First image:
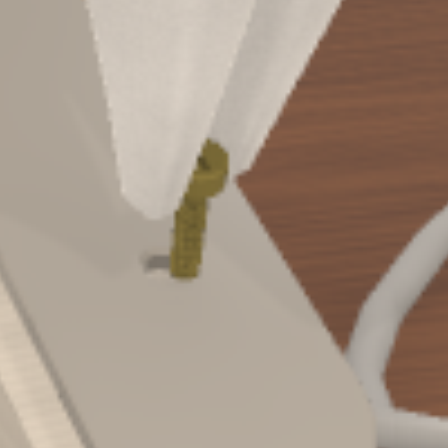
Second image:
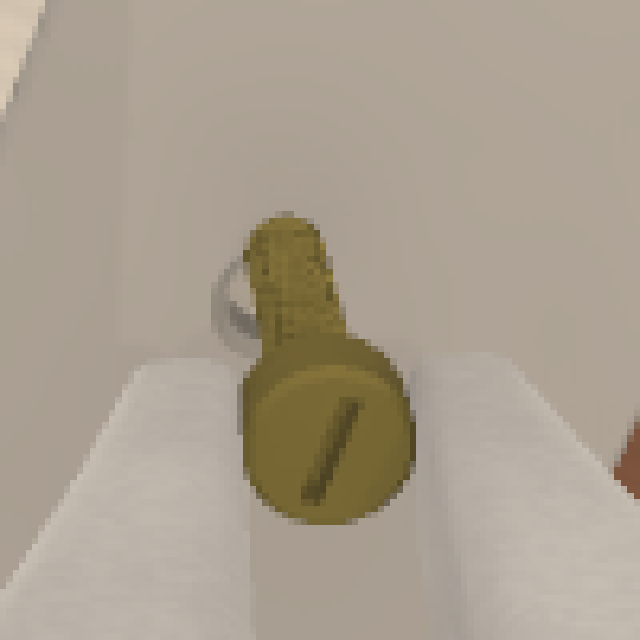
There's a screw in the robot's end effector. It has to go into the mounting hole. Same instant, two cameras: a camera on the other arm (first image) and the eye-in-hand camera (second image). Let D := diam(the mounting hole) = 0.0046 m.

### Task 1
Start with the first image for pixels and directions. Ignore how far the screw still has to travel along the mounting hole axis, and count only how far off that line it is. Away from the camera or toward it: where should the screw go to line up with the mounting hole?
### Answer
Away from it
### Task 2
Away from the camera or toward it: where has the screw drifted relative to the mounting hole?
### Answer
Toward it
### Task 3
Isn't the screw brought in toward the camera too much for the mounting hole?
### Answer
Yes
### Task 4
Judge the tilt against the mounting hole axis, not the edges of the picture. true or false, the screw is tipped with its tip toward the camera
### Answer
false
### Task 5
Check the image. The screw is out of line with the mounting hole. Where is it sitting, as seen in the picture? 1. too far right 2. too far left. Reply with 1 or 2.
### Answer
1
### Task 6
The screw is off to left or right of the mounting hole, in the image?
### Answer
Right
